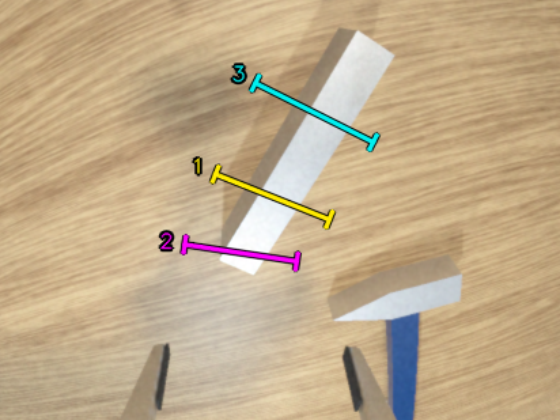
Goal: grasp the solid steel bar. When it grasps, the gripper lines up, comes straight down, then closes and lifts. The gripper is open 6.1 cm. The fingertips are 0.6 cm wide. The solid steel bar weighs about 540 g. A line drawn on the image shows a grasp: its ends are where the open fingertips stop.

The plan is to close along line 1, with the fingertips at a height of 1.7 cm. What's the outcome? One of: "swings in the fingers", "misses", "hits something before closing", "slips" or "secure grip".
secure grip
